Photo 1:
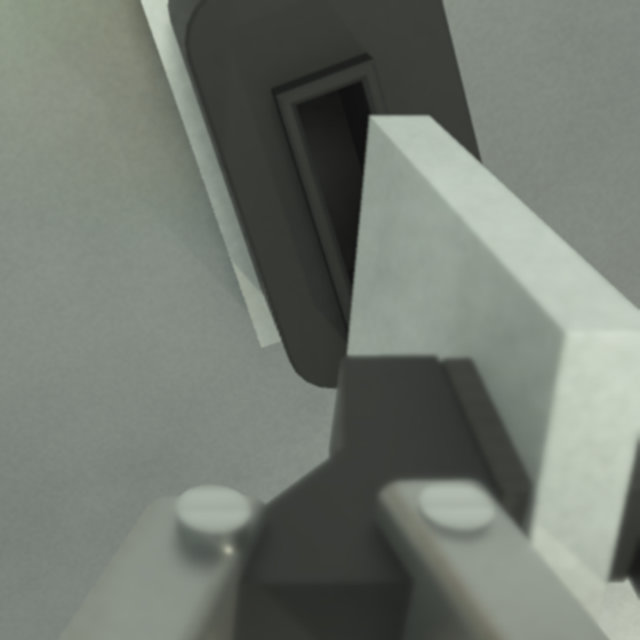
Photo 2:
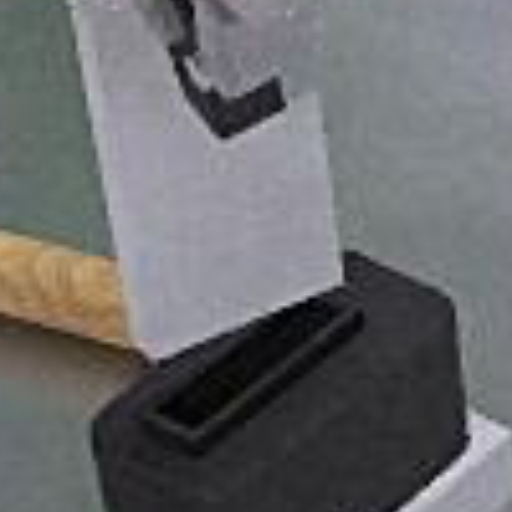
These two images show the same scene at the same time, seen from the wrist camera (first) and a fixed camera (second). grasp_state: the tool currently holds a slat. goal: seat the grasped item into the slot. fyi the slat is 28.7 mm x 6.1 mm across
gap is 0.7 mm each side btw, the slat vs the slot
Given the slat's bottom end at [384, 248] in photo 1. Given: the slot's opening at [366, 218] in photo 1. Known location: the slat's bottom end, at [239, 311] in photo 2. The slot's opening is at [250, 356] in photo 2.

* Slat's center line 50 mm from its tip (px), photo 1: [541, 477]
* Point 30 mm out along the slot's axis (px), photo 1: [435, 319]
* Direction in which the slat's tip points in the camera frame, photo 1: [-0.02, -0.45, 0.89]
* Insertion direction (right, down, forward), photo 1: [-0.02, -0.45, 0.89]
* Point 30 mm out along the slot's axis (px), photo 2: [222, 186]
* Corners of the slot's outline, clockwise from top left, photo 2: [152, 406], [303, 289], [344, 308], [193, 427]
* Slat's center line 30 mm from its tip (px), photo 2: [211, 137]
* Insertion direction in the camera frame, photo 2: [-0.04, 0.78, 0.63]
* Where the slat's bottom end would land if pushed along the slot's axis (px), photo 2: [246, 359]
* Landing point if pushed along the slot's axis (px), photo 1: [367, 223]
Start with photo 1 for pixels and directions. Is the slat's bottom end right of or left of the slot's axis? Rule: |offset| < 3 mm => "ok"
ok
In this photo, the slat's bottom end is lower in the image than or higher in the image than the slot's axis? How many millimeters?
Lower, 0.6 mm
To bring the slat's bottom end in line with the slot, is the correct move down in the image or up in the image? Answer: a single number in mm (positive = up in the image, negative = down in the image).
0.6
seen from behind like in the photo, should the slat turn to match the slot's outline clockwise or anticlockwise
anticlockwise
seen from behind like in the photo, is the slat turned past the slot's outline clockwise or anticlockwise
clockwise
